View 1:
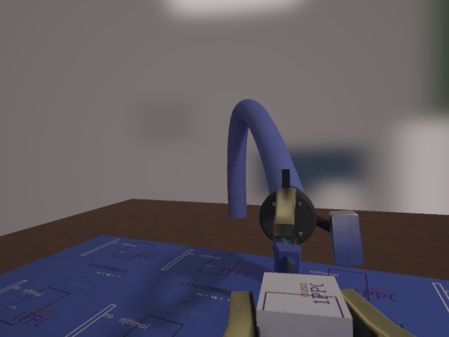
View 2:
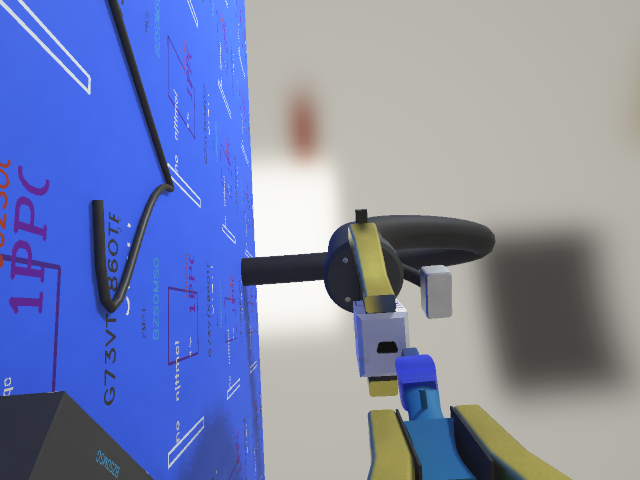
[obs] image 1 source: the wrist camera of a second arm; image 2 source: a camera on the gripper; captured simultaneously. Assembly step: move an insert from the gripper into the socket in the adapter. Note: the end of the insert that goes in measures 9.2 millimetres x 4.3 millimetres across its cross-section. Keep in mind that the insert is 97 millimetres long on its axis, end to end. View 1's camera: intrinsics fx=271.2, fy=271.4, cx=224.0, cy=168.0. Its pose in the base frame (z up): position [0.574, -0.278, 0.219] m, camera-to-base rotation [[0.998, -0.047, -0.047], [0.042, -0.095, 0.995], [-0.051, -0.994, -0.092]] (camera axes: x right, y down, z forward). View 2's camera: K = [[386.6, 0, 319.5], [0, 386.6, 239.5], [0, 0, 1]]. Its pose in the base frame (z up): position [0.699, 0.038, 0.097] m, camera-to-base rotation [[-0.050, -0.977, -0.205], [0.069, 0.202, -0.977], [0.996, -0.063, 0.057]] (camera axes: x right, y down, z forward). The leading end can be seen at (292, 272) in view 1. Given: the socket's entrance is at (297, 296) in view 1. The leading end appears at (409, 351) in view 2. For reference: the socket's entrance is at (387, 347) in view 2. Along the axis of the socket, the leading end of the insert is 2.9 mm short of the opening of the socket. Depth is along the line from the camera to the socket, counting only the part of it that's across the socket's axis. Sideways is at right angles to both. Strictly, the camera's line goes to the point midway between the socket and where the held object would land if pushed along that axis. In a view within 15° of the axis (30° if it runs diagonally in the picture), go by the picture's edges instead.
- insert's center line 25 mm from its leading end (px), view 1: (287, 260)
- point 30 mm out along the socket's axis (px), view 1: (295, 273)
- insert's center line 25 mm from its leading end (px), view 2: (415, 374)
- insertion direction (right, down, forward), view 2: [0.04, -0.03, 1.00]
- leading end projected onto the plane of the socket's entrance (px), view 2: (408, 349)
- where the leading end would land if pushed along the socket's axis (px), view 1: (292, 274)
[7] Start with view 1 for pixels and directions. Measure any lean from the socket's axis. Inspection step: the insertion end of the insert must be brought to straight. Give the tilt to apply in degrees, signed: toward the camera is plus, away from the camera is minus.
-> -5°
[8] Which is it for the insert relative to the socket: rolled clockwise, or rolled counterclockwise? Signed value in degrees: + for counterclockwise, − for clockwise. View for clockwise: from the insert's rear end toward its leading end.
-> 5
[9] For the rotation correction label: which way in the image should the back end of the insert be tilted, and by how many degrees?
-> Right, 6°
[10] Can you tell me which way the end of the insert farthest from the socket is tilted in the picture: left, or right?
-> Left
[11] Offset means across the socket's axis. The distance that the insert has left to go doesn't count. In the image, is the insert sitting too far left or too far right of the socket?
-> Left
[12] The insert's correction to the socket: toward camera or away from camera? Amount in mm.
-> Away from camera, 11 mm.
